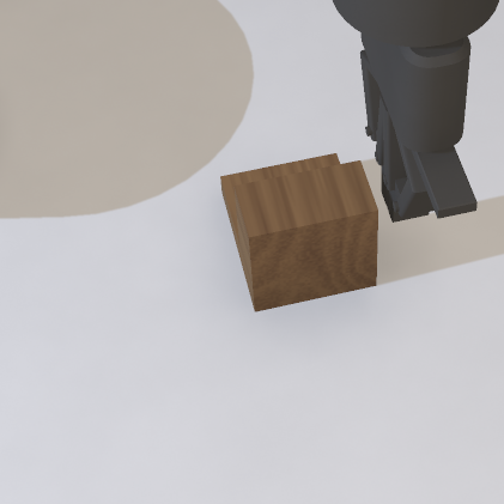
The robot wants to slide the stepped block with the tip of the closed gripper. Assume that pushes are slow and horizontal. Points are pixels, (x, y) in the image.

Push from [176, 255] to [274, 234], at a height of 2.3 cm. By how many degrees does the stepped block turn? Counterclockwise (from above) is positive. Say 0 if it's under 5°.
0
